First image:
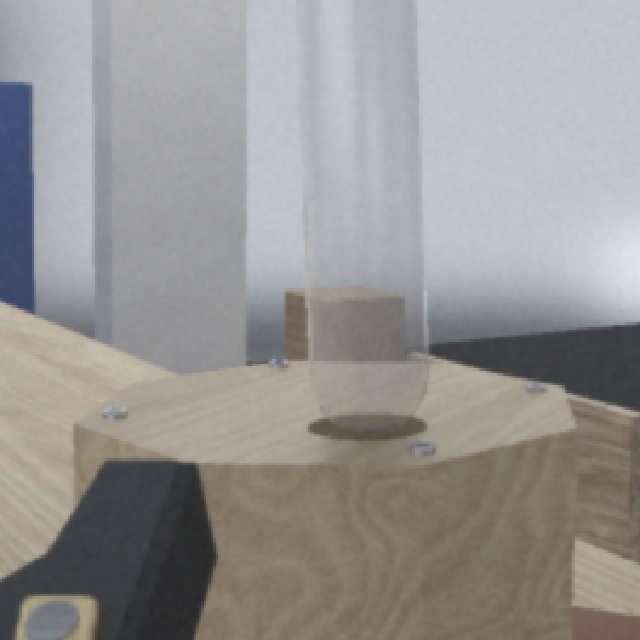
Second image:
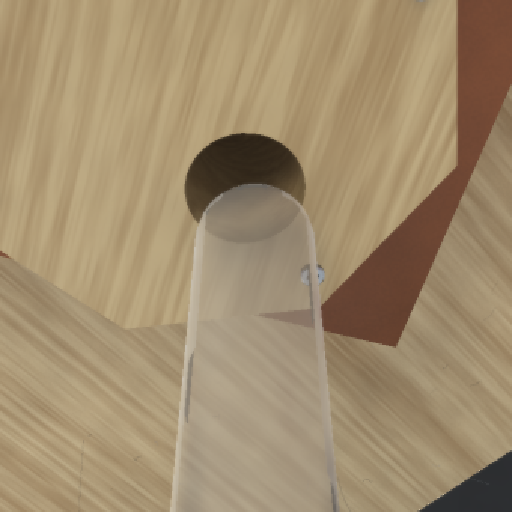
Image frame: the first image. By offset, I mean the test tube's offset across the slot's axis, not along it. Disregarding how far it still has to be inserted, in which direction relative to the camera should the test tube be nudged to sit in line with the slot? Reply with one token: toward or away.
away

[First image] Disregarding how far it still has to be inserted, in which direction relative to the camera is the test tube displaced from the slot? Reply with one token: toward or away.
toward

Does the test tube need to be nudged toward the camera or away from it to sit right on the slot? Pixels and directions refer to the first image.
Away from it

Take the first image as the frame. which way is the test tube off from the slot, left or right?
right

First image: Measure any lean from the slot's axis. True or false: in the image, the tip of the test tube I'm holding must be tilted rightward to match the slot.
False
